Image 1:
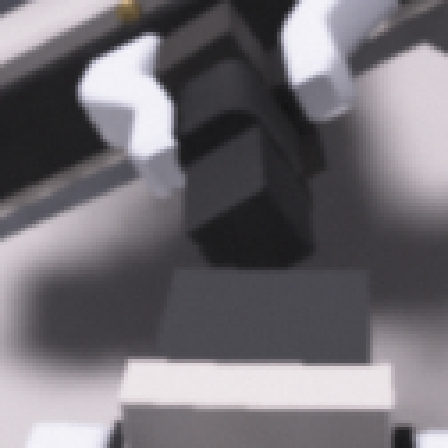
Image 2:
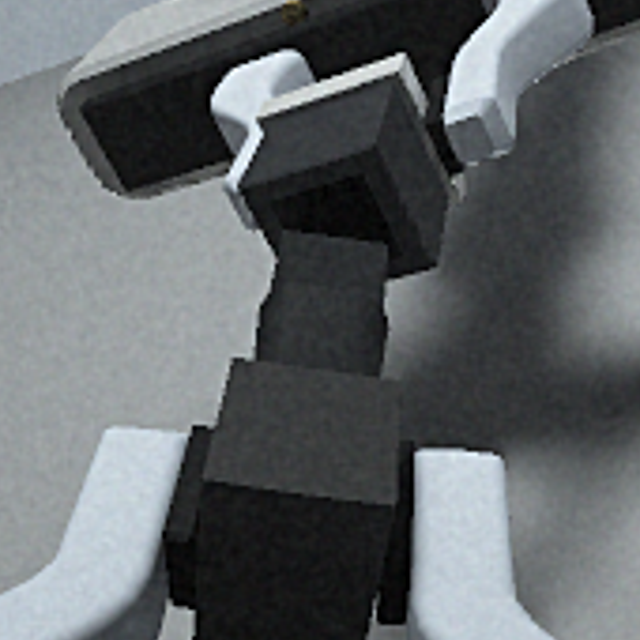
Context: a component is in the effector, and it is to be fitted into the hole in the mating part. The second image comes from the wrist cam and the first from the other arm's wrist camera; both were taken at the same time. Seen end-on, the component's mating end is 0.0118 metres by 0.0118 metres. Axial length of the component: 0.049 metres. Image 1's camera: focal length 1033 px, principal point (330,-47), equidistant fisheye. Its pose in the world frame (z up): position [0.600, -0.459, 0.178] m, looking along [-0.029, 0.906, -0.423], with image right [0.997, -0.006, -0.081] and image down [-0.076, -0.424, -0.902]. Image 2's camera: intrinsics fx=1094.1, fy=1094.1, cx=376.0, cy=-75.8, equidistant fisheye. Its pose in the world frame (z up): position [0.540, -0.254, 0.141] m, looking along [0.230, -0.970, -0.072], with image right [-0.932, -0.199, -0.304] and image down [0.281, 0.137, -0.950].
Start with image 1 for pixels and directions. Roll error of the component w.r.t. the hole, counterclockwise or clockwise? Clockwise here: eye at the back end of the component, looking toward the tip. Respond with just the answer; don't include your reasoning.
clockwise

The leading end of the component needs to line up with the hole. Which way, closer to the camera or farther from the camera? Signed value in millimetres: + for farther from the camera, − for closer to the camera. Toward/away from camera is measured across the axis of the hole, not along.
2.3

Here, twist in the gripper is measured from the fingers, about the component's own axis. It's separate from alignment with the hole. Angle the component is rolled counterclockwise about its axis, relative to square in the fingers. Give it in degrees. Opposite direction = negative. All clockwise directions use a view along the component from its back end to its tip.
-6

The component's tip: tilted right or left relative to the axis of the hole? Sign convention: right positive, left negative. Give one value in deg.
7

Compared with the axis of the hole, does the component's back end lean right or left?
left

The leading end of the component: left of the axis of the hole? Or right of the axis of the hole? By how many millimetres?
left, 4.0 mm

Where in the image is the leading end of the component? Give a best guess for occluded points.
(250,244)

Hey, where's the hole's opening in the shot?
(274,343)

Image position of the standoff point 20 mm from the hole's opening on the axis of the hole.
(282,248)

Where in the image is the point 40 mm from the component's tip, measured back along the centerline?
(240,110)

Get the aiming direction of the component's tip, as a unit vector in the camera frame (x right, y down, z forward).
[0.11, 0.26, -0.96]

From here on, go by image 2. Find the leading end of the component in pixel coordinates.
(329,278)

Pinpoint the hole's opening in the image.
(336,229)

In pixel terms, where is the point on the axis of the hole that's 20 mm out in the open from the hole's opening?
(305,323)

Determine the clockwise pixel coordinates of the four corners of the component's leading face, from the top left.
(286,230), (385,244), (372,323), (277,310)

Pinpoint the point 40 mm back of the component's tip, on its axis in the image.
(294,528)

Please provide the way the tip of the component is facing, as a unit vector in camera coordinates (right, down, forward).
[0.04, -0.25, 0.97]

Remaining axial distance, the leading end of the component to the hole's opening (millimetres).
16.3 mm

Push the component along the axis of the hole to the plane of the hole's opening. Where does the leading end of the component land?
(353,204)

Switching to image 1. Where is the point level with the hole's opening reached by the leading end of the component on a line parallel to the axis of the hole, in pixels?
(238,322)

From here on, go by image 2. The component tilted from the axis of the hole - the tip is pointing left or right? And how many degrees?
left, 5 degrees

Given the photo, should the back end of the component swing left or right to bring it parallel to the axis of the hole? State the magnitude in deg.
left, 5 degrees

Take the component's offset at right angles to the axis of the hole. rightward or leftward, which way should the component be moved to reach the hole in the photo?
leftward

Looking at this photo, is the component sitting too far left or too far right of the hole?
It's sitting too far right.

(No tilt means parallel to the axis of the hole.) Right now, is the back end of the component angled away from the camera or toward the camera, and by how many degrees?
Toward the camera, 4 degrees

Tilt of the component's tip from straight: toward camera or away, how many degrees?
Away, 4°
